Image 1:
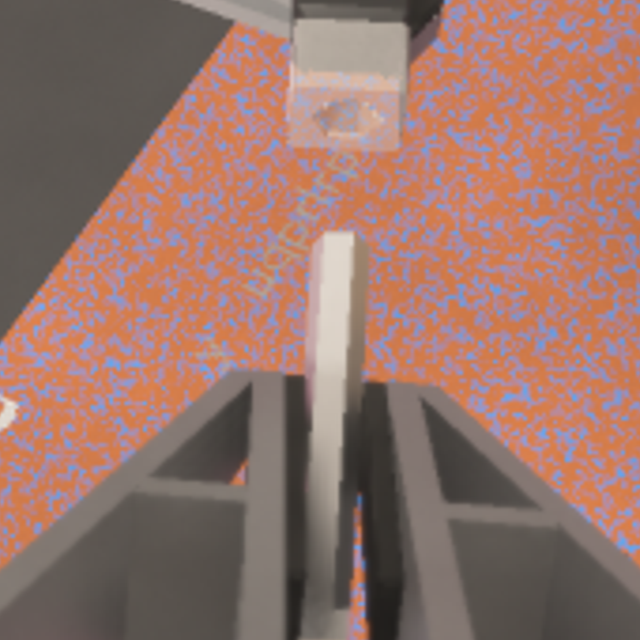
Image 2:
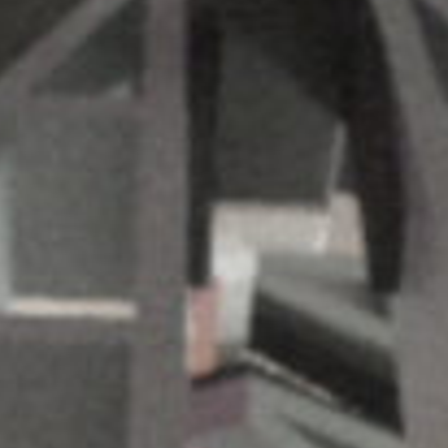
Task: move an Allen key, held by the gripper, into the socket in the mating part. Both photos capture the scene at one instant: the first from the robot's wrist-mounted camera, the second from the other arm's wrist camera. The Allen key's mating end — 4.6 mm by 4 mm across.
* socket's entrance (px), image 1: [346, 119]
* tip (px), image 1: [341, 243]
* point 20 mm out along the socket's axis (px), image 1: [341, 343]
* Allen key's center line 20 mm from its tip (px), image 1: [327, 476]
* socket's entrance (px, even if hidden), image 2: [261, 194]
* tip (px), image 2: [226, 255]
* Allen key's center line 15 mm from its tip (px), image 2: [219, 340]
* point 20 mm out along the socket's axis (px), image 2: [247, 309]
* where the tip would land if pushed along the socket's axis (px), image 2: [232, 193]
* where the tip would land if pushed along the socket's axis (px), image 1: [344, 133]
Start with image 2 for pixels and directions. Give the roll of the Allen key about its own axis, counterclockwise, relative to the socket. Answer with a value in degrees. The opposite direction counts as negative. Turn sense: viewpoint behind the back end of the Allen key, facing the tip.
10
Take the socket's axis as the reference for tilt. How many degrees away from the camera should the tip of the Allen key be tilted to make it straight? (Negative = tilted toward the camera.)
-2°
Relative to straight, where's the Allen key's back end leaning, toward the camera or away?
It's leaning toward the camera.
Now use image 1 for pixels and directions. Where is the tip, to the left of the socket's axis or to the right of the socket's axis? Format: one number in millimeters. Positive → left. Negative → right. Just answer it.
0.2
